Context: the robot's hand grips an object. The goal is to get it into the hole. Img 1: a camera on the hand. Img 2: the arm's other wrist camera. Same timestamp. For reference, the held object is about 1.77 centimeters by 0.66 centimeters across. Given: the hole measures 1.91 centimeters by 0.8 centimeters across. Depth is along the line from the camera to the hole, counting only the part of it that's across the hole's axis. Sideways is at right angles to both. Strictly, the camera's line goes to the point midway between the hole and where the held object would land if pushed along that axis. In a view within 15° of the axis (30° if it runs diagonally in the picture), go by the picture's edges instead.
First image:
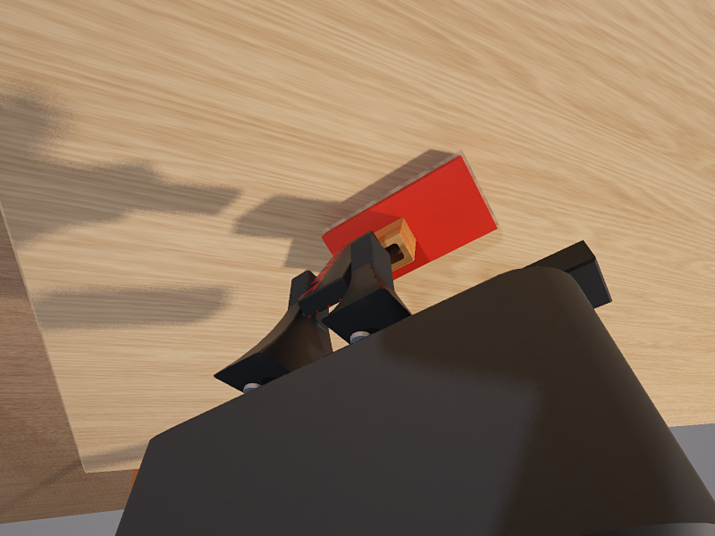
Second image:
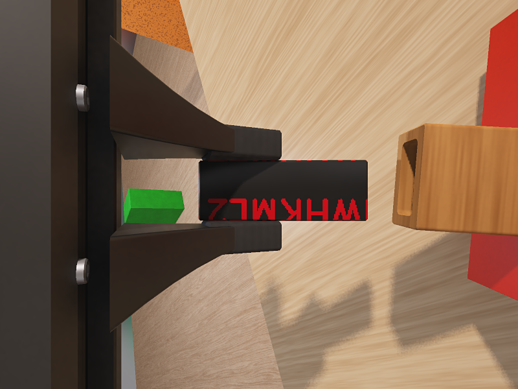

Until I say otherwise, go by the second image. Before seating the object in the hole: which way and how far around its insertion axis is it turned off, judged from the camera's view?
counterclockwise 2°
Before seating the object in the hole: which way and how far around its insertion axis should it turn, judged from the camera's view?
clockwise 2°
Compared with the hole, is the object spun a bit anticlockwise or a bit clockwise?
anticlockwise
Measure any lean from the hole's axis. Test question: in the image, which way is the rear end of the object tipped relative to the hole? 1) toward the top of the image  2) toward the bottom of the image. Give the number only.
2
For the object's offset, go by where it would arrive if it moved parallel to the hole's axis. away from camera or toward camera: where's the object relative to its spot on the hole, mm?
away from camera, 11 mm
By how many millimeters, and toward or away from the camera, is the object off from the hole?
11 mm away from the camera.
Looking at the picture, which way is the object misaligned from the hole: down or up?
Down
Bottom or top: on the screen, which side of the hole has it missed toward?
bottom
